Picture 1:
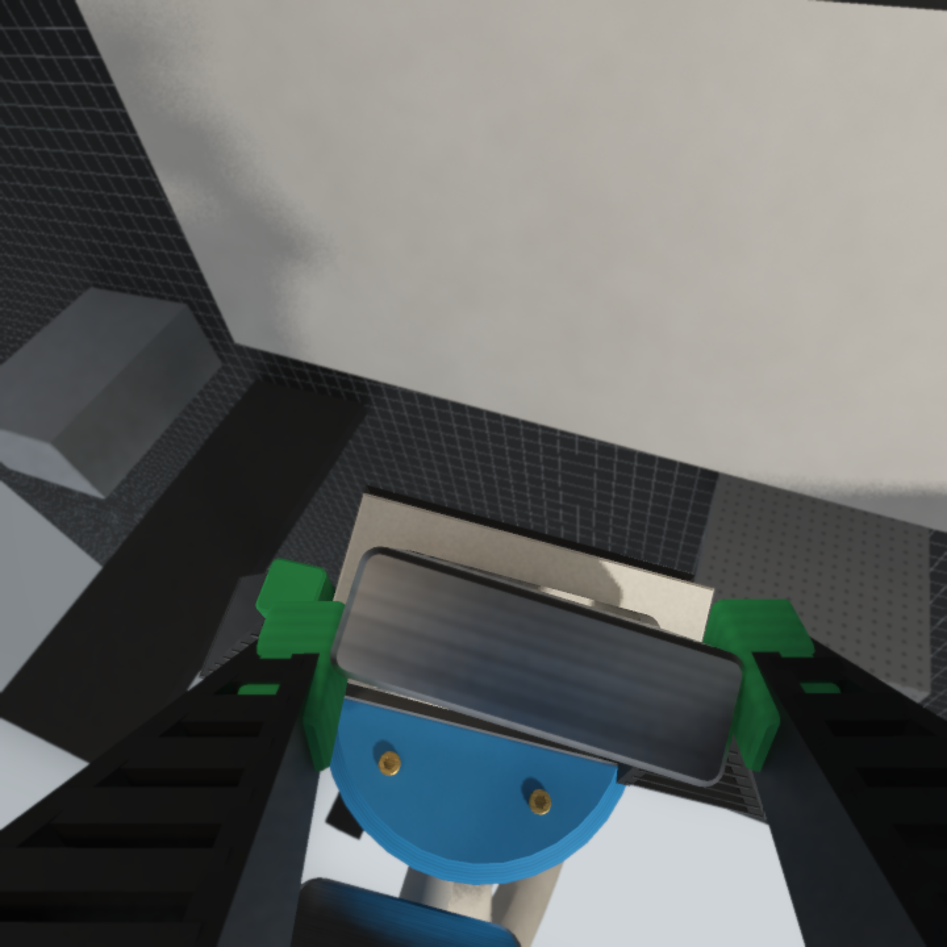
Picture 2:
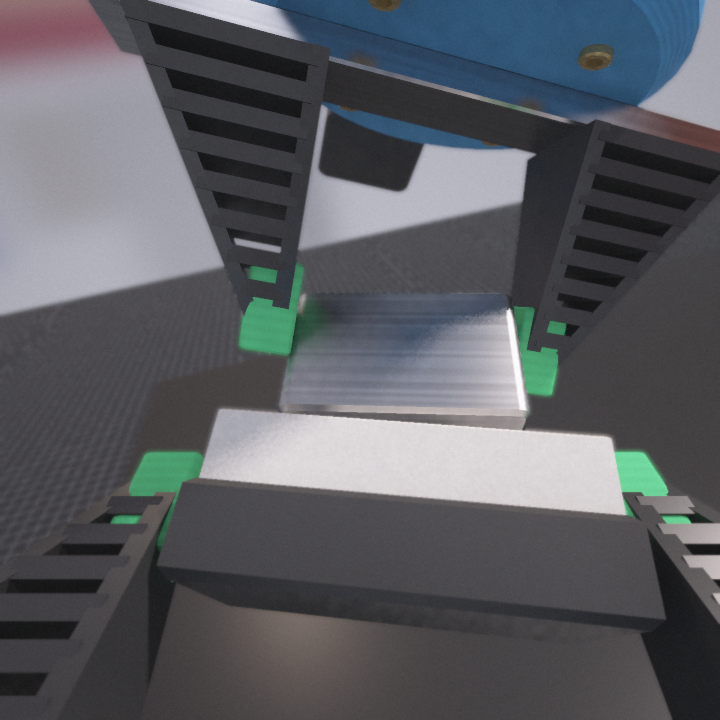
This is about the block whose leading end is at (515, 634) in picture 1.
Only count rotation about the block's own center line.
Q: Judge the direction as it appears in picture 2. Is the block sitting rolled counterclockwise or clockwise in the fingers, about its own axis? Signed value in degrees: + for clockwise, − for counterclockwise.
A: -17
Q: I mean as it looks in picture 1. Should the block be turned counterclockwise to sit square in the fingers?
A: yes
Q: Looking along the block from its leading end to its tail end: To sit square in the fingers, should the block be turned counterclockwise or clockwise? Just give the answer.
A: clockwise
